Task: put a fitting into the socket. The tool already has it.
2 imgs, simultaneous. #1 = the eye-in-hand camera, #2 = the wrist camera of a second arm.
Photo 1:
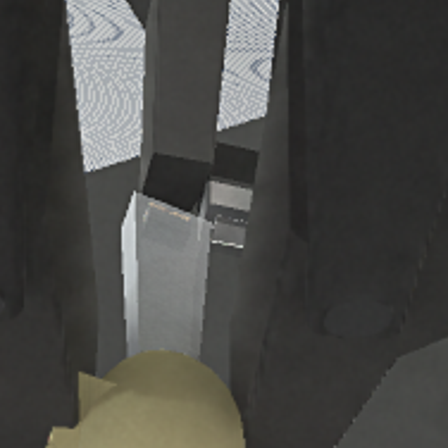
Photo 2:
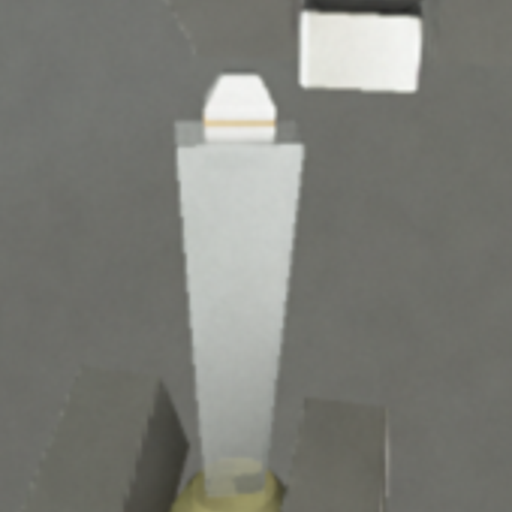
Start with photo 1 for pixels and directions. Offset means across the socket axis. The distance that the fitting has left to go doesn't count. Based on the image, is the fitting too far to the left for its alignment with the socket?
Yes
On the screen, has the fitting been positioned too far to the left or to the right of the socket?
It has been positioned too far to the left.
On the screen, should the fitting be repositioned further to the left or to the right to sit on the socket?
It should be repositioned further to the right.
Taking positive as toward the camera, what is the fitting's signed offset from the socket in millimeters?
+4 mm
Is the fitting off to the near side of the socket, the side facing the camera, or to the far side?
near
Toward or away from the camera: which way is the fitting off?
Toward the camera
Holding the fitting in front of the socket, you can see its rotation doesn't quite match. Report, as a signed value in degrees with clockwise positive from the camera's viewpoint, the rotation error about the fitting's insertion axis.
+9 degrees
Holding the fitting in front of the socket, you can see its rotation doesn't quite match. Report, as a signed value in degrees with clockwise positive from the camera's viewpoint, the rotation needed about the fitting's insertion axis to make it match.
-9 degrees
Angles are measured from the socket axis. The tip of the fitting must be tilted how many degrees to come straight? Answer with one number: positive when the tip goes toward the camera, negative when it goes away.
+6°
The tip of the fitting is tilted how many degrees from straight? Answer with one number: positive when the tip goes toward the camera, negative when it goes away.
-6°
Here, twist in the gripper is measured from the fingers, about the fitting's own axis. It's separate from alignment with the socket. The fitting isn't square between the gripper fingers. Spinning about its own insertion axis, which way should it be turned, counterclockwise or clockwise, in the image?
counterclockwise
